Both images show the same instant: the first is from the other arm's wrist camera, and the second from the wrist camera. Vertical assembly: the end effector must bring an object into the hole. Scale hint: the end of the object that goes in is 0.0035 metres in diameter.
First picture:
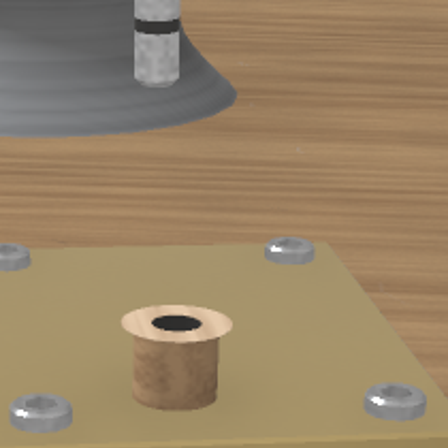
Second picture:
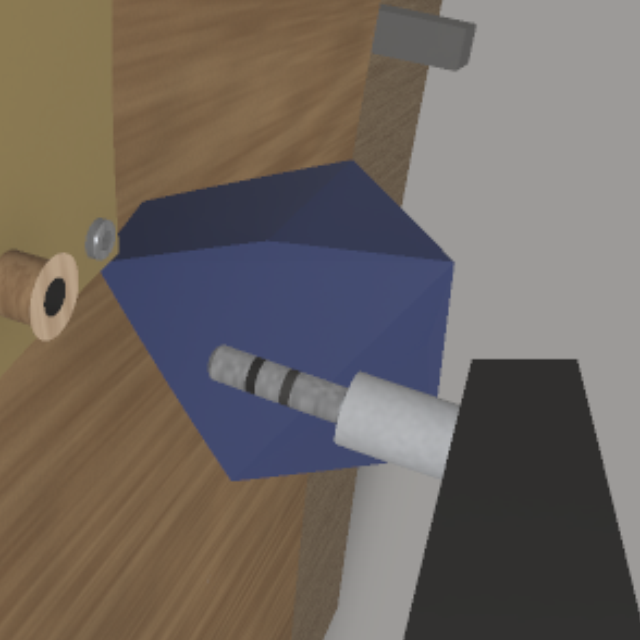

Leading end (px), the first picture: (156, 83)
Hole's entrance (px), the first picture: (176, 323)
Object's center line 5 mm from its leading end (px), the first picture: (157, 18)
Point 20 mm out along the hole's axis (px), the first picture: (184, 81)
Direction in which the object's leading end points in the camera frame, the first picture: [0.00, 0.86, 0.51]
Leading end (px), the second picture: (213, 360)
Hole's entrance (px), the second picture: (54, 297)
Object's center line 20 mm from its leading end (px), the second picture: (409, 428)
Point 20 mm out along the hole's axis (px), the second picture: (223, 346)
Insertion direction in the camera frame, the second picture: [-0.97, -0.25, 0.02]
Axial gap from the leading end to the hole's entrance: 0.020 m
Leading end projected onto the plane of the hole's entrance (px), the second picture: (43, 309)
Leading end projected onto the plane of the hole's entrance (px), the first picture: (150, 324)
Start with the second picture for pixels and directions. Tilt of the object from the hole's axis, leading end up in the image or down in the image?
Up
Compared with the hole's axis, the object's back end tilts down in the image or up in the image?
Down
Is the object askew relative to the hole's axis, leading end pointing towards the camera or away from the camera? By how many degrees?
Towards, 1.1 degrees
